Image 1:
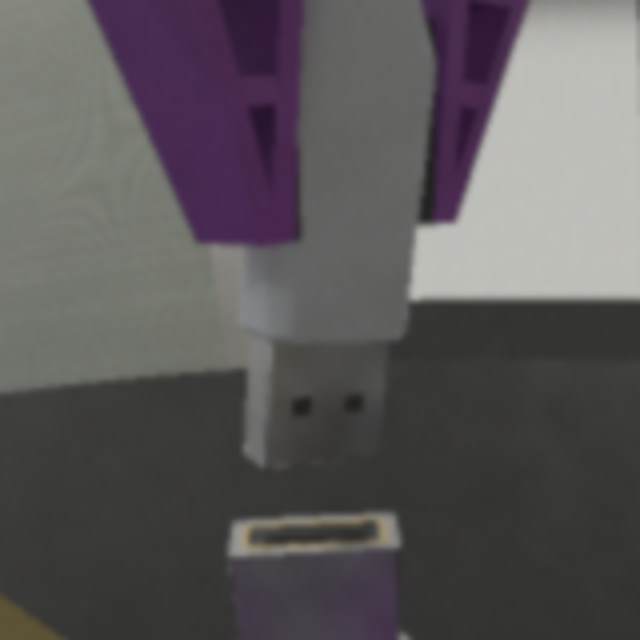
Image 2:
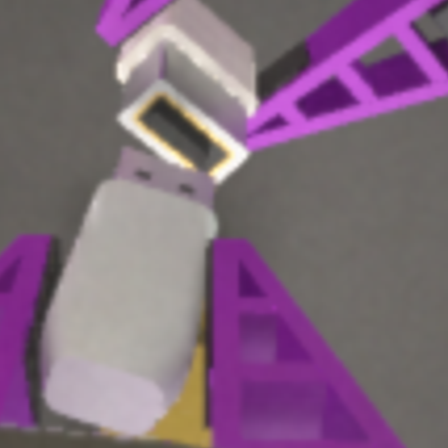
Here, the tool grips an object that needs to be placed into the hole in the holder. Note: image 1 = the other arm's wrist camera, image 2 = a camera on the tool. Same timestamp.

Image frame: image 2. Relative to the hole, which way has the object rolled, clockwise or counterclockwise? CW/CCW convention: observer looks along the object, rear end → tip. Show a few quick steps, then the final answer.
Across its tip, its midline runs from (119, 161) to (212, 191)
Matched to the hole, that would run from (130, 144) to (201, 207)
So it's rolled about 27° counterclockwise
So: counterclockwise
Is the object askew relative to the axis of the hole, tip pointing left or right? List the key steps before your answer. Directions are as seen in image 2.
Tip at (166, 176)
30 mm back along its center line: (126, 314)
If it were straight, that would be at (152, 332)
The difference has a component of 26.9 px left
At about 10.2 px/mm, that's 26.9 / 10.2 = 2.6 mm
Its rear end leans asin(2.6 / 30) = 5° that way, so its tip points right
So: right
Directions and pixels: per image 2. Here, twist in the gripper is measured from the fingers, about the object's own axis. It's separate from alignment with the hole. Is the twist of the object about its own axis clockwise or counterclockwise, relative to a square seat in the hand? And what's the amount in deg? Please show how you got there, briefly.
Across its tip, its midline runs from (119, 161) to (212, 191)
Square in the fingers, that would run from (117, 173) to (215, 179)
So it's rolled about 17° clockwise
So: 17° clockwise
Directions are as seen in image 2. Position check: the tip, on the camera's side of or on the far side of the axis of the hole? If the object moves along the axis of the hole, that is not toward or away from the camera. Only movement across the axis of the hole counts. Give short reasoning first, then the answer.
Image 2: tip at (166, 176), hole at (184, 136)
Image 1: tip at (312, 456), hole at (314, 533)
Let g be the gap along the axis, d the offset away from image 2's camera, and s the offset to the right in image 2
s ≈ -1.8 mm
In image 2 it looks 5.0 mm out along the axis: 0.48 g + 0.88 d + 0.01 s = 5.0
In image 1 it looks 7.2 mm out along the axis: 0.92 g + 0.31 d - 0.25 s = 7.2
Solving: g = 6.6 mm, d = 2.1 mm
So: far side
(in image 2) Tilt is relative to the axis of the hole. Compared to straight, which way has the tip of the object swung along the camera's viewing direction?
Away from the camera
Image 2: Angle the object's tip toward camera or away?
toward
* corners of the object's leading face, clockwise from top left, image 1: (243, 455), (356, 444), (380, 458), (263, 470)
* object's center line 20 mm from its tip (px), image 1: (329, 244)
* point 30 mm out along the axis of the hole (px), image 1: (301, 210)
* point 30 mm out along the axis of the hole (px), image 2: (174, 277)
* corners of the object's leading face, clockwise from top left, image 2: (124, 145), (218, 176), (207, 206), (114, 176)
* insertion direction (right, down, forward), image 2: [0.02, -0.65, 0.76]
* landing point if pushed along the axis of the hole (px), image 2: (168, 149)
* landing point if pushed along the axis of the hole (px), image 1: (315, 522)
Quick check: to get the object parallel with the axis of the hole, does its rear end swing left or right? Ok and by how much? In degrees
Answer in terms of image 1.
6° left
